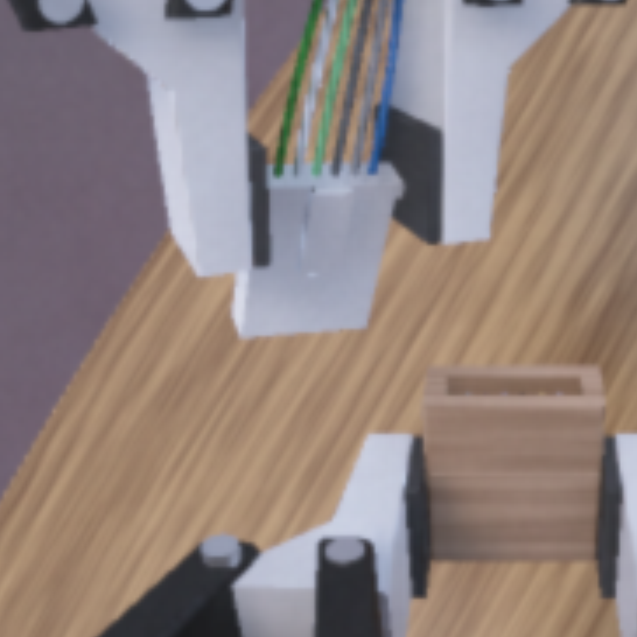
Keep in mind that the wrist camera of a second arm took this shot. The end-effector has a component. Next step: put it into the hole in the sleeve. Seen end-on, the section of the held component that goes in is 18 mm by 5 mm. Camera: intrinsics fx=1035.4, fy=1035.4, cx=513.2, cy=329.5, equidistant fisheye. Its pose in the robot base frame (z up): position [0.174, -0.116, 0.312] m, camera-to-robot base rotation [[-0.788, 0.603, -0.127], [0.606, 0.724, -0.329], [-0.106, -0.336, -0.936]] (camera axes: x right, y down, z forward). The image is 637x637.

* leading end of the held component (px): [299, 322]
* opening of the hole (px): [513, 385]
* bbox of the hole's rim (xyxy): [444, 375, 582, 396]
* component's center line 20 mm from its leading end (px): [320, 199]
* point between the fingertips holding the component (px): [326, 234]
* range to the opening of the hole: 14.1 cm
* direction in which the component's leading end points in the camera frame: [-0.25, 0.78, 0.58]
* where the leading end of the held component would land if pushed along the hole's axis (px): [304, 375]

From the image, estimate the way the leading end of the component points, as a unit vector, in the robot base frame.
[0.59, 0.22, -0.77]

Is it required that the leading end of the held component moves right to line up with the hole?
yes

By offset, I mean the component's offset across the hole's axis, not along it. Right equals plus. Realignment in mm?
28.8 mm

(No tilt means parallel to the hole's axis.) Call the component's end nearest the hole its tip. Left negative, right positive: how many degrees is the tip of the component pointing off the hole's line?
-13.4°

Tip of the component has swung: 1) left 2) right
1

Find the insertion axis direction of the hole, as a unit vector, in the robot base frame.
[0.48, 0.50, -0.72]

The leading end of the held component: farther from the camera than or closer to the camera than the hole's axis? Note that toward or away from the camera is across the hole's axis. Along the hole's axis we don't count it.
farther

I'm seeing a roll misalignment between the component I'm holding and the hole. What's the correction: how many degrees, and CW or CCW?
27.0° CW

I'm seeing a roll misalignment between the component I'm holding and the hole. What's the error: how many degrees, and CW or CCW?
27.0° CCW

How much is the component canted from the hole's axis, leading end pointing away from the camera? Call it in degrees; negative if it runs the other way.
11.6

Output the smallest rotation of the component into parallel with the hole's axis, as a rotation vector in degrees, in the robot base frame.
[13, 3, 11]

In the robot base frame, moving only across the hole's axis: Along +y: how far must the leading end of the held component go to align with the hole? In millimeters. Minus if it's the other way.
19.6

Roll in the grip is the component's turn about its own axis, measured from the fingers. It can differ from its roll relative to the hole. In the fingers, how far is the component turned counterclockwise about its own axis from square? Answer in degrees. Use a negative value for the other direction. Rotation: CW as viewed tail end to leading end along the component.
-0.8

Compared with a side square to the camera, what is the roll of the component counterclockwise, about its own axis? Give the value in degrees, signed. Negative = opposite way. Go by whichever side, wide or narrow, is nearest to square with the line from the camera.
21.9
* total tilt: 17.7°
